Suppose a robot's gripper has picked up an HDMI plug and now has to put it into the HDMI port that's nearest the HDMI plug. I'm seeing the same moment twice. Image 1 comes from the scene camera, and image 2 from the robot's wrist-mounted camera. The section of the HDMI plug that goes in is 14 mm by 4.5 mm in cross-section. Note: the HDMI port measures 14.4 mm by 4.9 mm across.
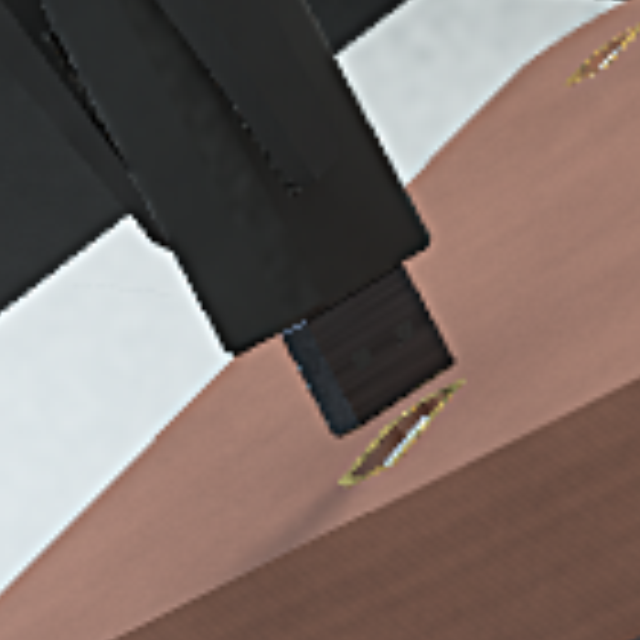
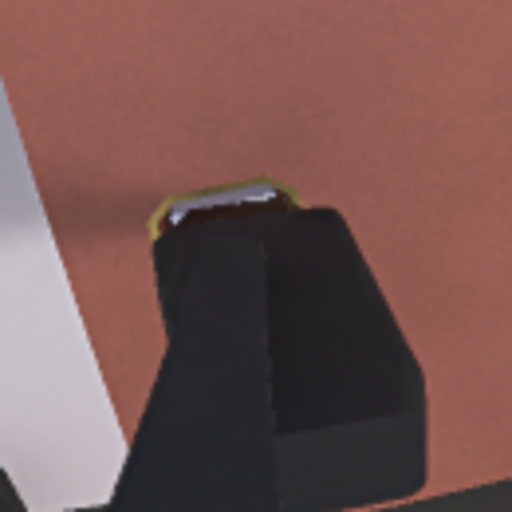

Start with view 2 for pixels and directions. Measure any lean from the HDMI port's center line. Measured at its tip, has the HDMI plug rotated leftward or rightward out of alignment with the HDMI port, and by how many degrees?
Leftward, 7°

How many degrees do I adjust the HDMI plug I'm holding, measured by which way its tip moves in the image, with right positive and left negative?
7°

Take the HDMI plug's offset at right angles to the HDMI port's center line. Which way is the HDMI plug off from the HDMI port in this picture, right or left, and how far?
Right, 1 mm

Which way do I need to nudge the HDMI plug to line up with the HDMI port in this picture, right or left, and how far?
Left, 1 mm

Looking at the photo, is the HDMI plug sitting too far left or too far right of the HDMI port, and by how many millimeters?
Too far right, 1 mm

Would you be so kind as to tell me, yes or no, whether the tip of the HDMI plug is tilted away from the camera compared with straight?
Yes

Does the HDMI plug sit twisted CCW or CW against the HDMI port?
It sits twisted 9° CW.
